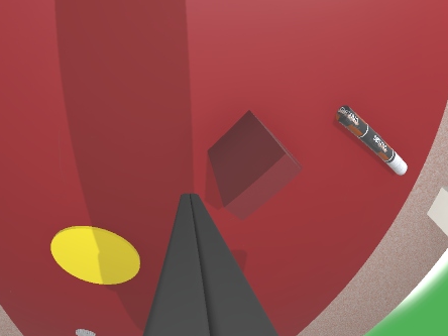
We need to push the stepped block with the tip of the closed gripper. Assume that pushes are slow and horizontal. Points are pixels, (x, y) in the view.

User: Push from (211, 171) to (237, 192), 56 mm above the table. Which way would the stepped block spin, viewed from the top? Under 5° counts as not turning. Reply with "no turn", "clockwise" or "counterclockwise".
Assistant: counterclockwise
